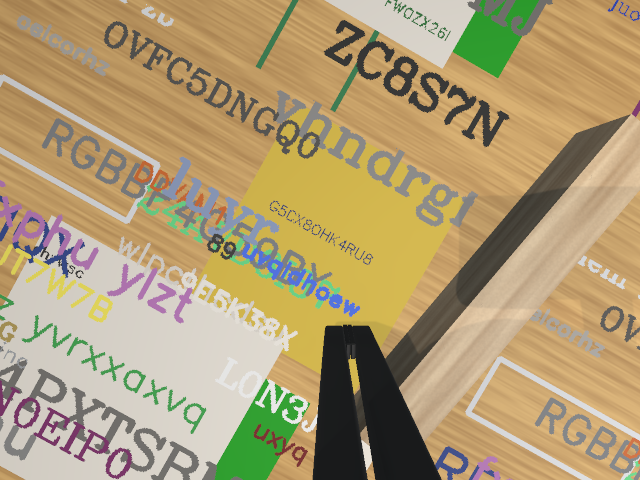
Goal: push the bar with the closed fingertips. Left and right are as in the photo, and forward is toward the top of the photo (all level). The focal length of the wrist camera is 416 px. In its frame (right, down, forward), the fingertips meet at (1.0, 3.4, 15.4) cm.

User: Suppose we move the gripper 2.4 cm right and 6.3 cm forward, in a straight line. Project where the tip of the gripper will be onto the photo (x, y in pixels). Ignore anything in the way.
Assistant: (412, 158)

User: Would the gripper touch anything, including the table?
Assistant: No.
